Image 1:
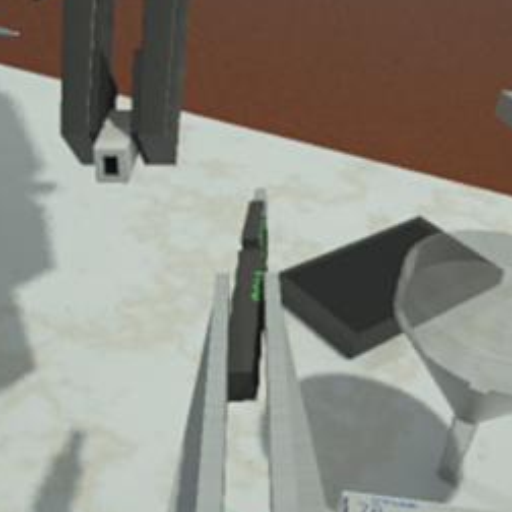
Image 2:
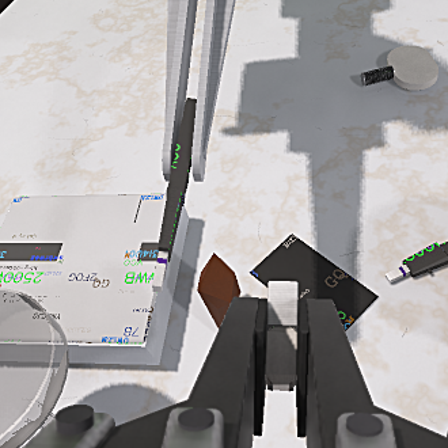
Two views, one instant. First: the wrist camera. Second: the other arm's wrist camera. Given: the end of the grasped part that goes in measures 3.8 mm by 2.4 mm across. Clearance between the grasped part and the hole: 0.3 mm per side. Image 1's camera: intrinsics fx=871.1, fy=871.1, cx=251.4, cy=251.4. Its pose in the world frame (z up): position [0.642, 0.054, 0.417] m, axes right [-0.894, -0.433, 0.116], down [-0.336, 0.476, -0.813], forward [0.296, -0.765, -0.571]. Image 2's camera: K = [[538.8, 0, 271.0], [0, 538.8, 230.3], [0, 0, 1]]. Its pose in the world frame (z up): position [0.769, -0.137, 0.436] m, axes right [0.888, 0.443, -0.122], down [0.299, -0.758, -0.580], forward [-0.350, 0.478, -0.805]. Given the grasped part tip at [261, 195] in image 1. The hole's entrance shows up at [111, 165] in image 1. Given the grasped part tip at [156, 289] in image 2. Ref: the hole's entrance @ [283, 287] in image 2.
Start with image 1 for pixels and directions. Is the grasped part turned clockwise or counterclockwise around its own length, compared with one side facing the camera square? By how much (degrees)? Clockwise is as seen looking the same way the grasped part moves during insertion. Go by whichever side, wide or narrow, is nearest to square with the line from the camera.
Can't tell exactly from this view: probably between 7 deg counterclockwise and 36 deg counterclockwise. A closer look or another angle would help.
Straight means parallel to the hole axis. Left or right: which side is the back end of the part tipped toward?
Left
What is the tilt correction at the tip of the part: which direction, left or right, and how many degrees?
Left, 2°
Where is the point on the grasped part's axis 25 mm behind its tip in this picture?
[254, 255]
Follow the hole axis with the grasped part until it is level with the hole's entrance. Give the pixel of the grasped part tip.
[261, 192]
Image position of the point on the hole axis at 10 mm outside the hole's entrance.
[103, 186]
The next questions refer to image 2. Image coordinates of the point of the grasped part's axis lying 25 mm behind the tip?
[173, 207]
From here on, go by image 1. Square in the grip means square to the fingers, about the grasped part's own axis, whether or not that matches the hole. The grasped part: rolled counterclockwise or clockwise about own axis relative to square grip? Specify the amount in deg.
Unclear from this view: probably between 5 deg clockwise and 25 deg counterclockwise. A closer look or another angle would help.
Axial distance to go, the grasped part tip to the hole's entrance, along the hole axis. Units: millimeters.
1.4 mm
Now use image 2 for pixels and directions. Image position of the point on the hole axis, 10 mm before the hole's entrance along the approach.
[283, 251]
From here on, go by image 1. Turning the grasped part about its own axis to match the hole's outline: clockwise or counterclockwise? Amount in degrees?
Can't tell exactly from this view: probably between 34 deg clockwise and 4 deg clockwise. A closer look or another angle would help.
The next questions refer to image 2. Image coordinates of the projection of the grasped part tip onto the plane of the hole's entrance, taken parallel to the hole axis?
[156, 294]
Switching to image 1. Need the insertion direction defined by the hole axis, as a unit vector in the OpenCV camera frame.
[0.02, -0.50, 0.87]
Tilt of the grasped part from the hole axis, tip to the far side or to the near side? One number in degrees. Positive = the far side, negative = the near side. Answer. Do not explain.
-1
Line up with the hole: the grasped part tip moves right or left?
left
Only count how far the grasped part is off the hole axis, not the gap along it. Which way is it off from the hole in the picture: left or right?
Right
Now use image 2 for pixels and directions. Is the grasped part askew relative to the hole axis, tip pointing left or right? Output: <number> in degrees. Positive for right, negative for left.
-2
